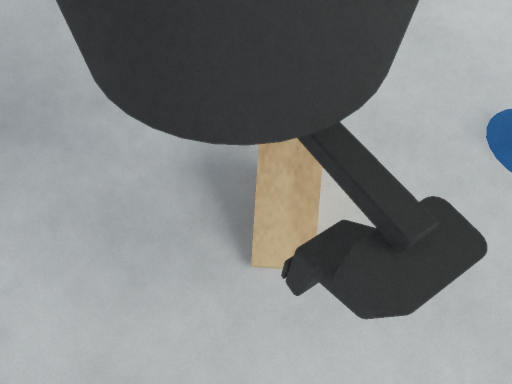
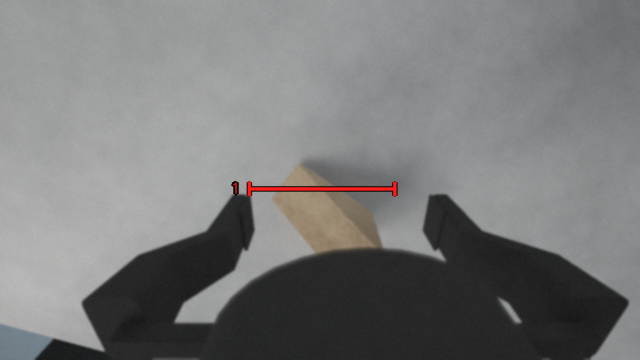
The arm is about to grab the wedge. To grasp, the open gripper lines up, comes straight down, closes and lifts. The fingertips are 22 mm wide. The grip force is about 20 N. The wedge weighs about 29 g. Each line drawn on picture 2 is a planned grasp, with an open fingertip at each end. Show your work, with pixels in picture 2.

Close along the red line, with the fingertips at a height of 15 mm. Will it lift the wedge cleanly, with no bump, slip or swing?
Open fingertips: [249, 188] and [394, 189]
Way in: clear.
The fingers overlap it by 15 mm from their tips.
They meet a corner or a slope.
That's too steep for friction to hold.
Answer: No
